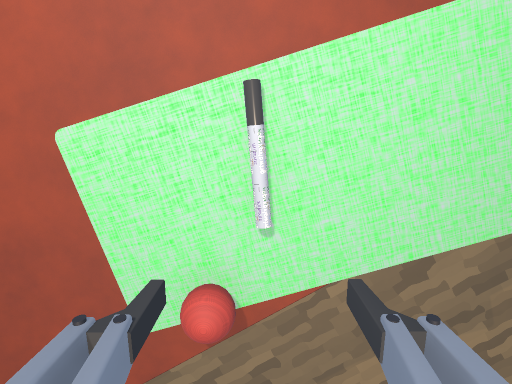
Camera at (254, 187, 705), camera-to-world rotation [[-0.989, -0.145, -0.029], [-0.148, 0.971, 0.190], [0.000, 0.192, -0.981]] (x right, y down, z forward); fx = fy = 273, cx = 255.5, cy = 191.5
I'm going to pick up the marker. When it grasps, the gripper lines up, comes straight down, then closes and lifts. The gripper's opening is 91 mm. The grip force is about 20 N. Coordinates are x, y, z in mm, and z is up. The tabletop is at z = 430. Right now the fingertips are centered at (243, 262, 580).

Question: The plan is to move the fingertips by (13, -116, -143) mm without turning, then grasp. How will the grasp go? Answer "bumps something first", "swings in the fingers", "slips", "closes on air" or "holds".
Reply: holds

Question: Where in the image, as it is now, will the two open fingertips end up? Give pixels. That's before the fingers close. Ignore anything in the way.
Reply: (212, 93) and (309, 93)

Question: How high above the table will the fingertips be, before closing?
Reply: 7 mm
